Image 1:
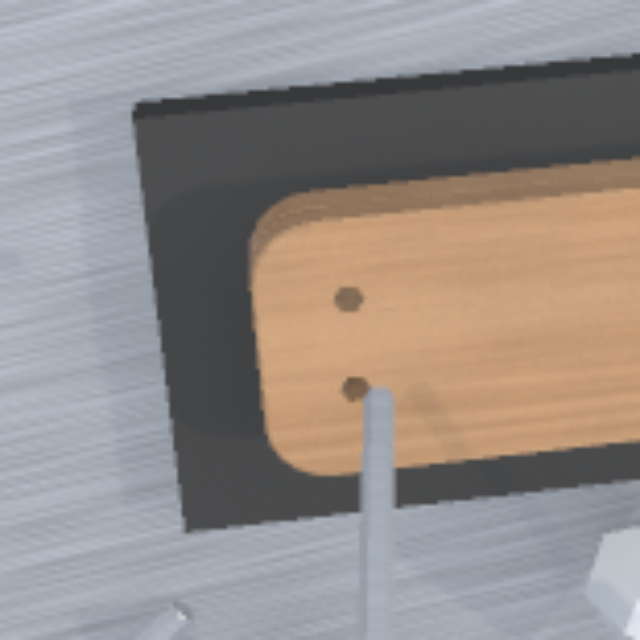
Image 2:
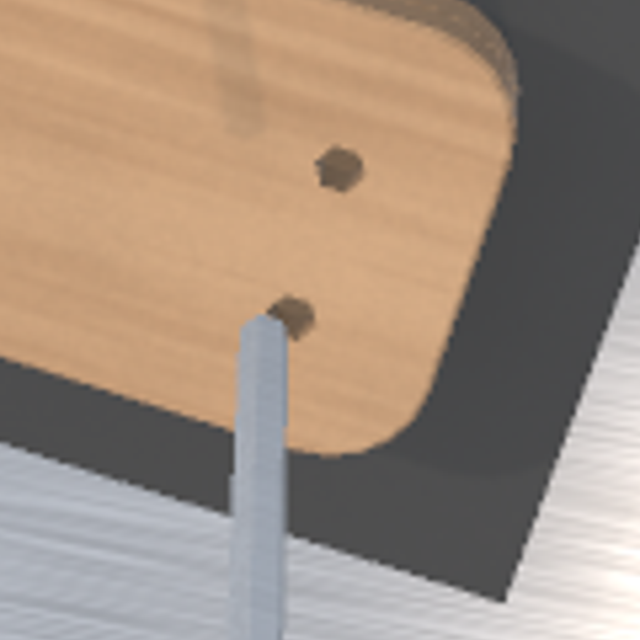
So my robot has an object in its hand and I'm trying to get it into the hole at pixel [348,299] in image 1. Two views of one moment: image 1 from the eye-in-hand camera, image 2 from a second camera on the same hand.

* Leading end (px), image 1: [379, 397]
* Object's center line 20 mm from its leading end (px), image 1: [377, 514]
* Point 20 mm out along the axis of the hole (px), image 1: [363, 399]
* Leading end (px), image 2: [263, 334]
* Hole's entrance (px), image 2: [291, 318]
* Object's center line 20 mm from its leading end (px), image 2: [259, 500]
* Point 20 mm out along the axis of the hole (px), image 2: [260, 461]
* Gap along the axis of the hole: 12.7 mm
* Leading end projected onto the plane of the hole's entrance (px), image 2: [283, 249]
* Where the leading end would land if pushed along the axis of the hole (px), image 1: [369, 334]

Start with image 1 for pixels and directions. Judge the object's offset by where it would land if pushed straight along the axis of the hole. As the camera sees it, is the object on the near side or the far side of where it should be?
the far side

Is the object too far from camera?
Yes

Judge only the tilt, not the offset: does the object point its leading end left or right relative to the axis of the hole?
Right

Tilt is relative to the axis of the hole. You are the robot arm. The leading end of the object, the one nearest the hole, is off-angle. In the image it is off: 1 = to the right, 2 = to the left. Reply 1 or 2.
1

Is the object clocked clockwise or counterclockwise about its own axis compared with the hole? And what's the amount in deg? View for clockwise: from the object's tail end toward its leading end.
Unclear from this view: somewhere between 13° clockwise and 17° counterclockwise. I'd look again from closer, or from another side.

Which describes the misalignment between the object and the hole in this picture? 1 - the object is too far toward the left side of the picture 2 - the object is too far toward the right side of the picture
2
